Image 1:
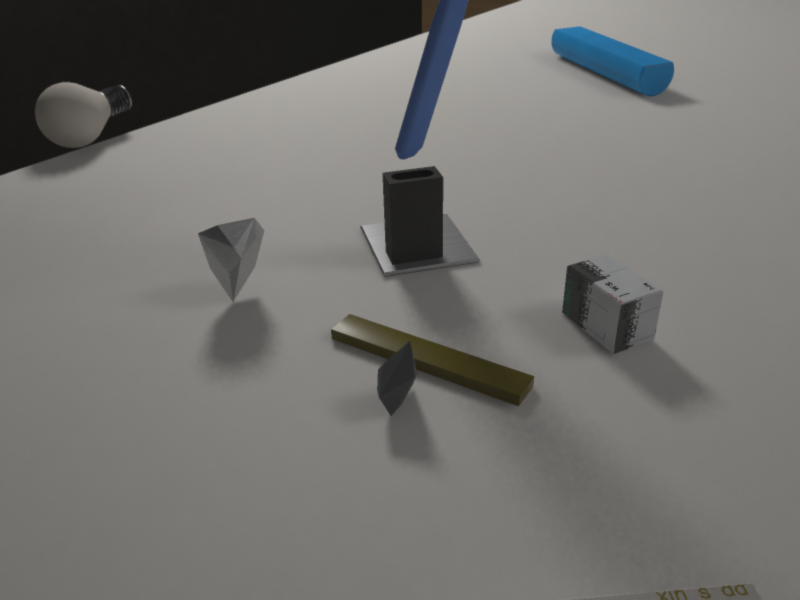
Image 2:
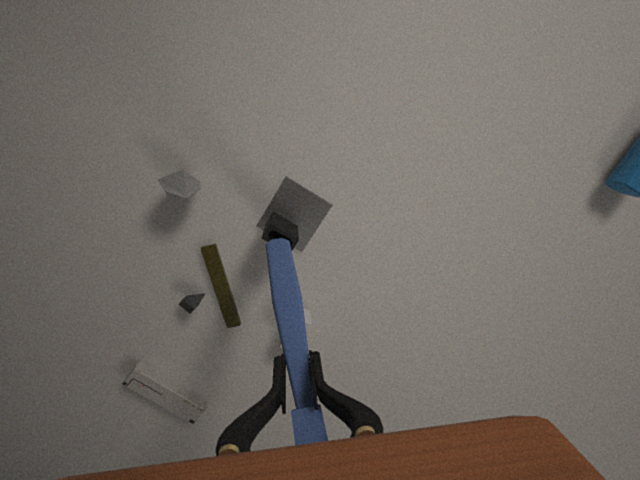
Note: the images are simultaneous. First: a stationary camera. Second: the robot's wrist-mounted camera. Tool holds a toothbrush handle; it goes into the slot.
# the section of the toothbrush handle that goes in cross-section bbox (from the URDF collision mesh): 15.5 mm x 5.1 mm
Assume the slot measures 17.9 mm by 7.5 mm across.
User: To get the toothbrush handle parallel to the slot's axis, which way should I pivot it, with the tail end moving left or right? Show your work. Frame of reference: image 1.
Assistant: Leading end at (406, 156)
50 mm back along its center line: (443, 35)
If it were straight, that would be at (403, 27)
The difference has a component of 39.4 px right
At about 2.74 px/mm, that's 39.4 / 2.74 = 14.4 mm
Its tail end leans asin(14.4 / 50) = 17° that way, so its leading end points left
Answer: Left
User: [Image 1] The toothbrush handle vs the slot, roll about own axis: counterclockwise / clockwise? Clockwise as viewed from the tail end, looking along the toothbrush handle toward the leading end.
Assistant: Counterclockwise
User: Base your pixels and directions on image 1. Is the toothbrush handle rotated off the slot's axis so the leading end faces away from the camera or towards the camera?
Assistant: Away
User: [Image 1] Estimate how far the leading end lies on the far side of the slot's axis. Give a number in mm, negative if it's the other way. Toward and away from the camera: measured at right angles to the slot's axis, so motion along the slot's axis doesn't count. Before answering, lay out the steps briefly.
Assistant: Image 1: leading end at (406, 156), slot at (412, 174)
Image 2: leading end at (277, 240), slot at (280, 239)
Let g be the gap along the axis, d the offset away from image 1's camera, and s the offset to the right in image 1
s ≈ -2.4 mm
In image 1 it looks 7.5 mm out along the axis: 0.92 g + 0.39 d = 7.5
In image 2 it looks 1.2 mm out along the axis: 0.31 g - 0.73 d + 0.61 s = 1.2
Solving: g = 8.2 mm, d = -0.2 mm
Answer: -0.2
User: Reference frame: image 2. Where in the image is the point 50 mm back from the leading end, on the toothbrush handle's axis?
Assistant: (286, 294)
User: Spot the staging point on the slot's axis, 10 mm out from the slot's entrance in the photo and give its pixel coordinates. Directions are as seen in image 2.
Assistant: (279, 244)
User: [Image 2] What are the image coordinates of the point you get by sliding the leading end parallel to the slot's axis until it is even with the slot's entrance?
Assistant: (277, 237)
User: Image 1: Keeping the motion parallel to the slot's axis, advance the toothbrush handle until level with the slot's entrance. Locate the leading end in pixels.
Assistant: (406, 175)
